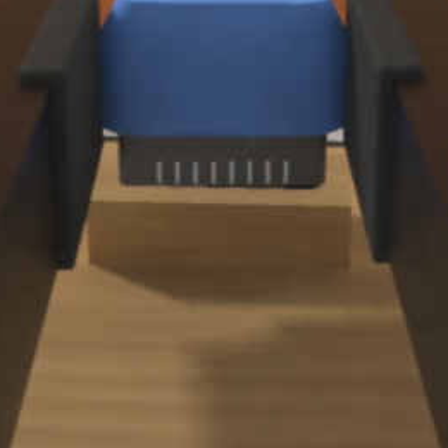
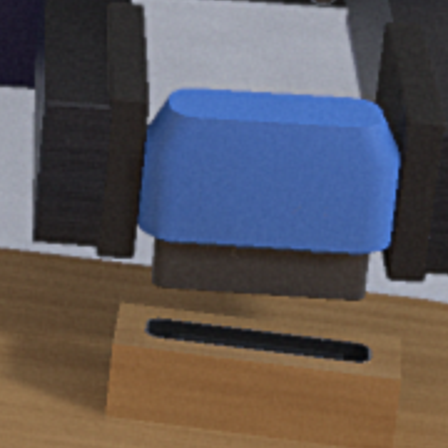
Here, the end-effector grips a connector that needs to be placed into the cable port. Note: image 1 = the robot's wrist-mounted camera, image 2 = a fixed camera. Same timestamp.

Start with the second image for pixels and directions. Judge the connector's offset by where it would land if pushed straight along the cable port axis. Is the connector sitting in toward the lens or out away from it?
out
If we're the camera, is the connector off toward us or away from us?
away from us
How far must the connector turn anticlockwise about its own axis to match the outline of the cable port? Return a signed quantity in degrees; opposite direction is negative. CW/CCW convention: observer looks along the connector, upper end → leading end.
-5
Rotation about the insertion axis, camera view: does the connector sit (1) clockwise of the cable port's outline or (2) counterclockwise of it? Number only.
2
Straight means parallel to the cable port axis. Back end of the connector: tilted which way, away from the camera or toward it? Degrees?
Toward the camera, 6°
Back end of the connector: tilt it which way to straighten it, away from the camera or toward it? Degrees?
Away from the camera, 6°
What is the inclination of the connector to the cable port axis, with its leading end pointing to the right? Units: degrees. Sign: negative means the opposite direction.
1
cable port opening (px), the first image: [222, 176]
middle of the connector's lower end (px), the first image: [222, 177]
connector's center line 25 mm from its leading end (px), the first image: [224, 18]
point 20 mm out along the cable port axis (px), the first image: [220, 61]
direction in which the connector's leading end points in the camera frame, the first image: [-0.03, 0.97, 0.24]
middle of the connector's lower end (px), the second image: [257, 285]
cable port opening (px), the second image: [257, 340]
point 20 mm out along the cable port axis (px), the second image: [272, 211]
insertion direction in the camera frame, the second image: [-0.05, 0.95, 0.31]
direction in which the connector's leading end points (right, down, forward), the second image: [-0.01, 0.91, 0.41]
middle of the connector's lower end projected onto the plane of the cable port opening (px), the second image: [253, 316]
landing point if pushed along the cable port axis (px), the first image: [223, 206]
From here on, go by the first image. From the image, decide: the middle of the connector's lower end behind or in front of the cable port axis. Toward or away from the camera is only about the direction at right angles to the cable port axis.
in front
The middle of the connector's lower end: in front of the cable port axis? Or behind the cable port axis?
in front
